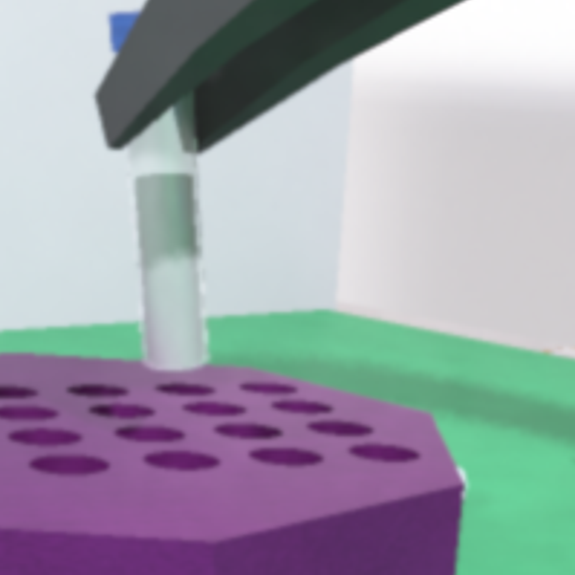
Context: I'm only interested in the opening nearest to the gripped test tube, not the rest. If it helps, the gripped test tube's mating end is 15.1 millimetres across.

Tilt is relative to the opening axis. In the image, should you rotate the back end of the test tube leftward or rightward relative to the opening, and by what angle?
Rightward, 6°
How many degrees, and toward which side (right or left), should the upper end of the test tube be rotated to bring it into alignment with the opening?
6° to the right
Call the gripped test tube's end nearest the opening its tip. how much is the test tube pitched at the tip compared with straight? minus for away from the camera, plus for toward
-7°
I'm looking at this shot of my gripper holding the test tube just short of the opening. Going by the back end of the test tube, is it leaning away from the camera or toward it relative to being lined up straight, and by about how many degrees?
Toward the camera, 7°
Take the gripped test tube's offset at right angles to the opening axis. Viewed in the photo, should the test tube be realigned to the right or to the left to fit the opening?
Right
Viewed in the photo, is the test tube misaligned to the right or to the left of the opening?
Left
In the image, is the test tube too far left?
Yes
